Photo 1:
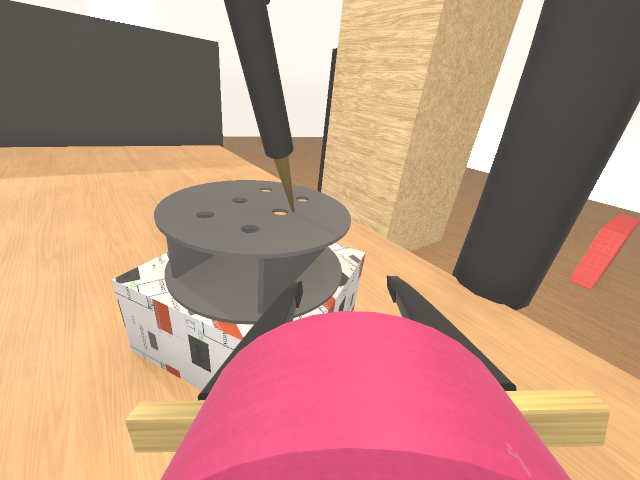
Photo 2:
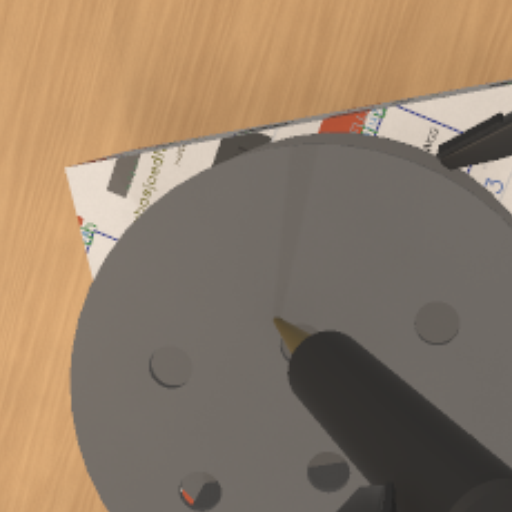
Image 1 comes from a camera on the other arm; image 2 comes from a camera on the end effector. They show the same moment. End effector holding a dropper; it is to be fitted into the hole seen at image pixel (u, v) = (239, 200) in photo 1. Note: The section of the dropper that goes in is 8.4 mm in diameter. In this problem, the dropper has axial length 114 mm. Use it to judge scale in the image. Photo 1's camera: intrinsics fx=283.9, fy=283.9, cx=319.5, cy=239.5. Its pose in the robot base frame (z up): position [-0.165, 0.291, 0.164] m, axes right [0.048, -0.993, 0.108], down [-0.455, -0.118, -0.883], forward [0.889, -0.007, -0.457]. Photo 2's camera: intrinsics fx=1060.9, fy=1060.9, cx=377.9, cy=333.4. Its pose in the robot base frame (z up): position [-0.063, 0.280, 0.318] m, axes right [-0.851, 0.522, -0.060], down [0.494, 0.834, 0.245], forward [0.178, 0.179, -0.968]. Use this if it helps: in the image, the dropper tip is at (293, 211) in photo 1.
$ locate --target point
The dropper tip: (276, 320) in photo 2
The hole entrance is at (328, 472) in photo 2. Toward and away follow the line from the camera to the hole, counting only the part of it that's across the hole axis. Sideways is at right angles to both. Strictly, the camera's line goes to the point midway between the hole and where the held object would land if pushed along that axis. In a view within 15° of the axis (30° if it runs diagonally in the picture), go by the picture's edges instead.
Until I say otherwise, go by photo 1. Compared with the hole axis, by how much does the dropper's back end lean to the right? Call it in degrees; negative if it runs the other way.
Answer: -15
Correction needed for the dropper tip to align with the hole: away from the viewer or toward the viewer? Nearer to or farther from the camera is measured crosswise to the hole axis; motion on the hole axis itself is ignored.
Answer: Away
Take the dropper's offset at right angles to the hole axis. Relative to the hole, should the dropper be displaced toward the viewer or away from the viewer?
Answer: Away from the viewer
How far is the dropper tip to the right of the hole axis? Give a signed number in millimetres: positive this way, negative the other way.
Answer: +32.5
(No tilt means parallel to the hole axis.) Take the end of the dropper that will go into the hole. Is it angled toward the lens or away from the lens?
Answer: Away from the lens
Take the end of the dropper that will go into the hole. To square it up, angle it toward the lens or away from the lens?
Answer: Toward the lens
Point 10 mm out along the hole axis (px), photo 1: (239, 184)
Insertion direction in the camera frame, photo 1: [-0.11, 0.88, 0.46]
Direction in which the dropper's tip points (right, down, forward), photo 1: [0.11, 0.70, 0.71]
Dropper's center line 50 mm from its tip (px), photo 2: (343, 385)
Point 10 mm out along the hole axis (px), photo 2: (323, 489)
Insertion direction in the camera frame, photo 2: [0.06, -0.25, 0.97]
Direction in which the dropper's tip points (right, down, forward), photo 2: [-0.32, -0.24, 0.92]
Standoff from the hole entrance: 0.5 mm
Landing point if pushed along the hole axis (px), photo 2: (277, 319)
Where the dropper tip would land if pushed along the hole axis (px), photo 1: (293, 212)
